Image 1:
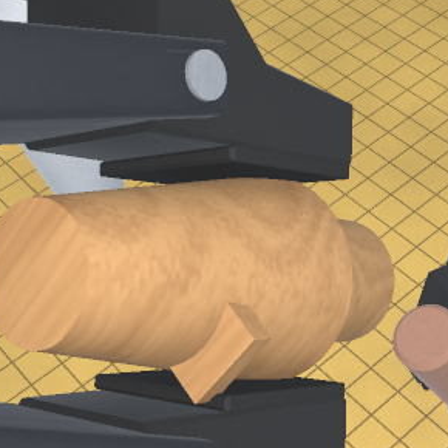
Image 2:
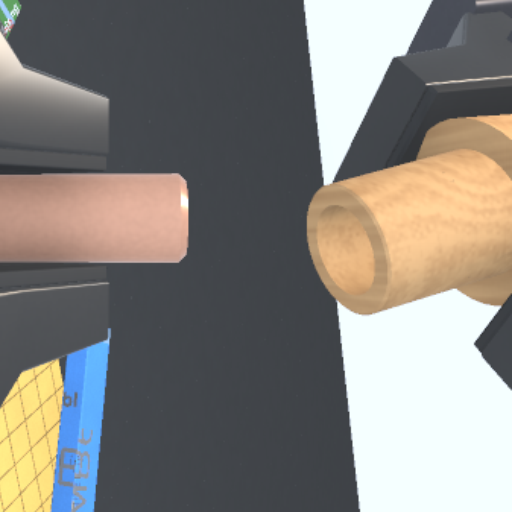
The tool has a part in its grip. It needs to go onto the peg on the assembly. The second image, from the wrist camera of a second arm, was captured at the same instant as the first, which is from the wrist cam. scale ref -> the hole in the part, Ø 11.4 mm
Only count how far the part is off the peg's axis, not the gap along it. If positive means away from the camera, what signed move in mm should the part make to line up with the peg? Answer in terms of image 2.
-3.6 mm

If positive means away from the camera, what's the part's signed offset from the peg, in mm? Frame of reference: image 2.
+3.6 mm

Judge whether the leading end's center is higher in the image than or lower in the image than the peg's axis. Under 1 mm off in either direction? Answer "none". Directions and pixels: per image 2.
Lower

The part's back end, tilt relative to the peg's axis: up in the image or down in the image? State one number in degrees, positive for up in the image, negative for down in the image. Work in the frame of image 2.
15

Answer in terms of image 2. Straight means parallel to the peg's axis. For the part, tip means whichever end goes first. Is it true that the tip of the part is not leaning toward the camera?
No
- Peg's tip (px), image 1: (424, 335)
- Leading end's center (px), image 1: (340, 280)
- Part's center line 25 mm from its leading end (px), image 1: (230, 278)
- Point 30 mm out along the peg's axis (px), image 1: (343, 250)
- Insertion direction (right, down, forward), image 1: [0.46, 0.41, 0.79]
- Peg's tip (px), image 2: (185, 218)
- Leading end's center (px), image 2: (344, 250)
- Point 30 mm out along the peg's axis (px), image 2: (445, 218)
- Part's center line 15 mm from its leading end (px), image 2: (447, 220)
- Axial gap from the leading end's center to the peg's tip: 19.5 mm
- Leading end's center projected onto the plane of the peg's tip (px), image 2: (182, 249)
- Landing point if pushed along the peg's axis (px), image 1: (392, 331)

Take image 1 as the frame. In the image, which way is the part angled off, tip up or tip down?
Tip up

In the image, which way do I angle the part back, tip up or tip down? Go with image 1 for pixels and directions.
Tip down

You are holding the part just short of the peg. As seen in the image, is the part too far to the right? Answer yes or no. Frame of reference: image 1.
No

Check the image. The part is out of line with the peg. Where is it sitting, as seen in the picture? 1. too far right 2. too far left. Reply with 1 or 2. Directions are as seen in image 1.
2

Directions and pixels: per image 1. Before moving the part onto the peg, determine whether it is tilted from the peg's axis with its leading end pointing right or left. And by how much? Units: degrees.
8 degrees right

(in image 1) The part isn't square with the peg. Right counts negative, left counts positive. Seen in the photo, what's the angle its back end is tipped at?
8°
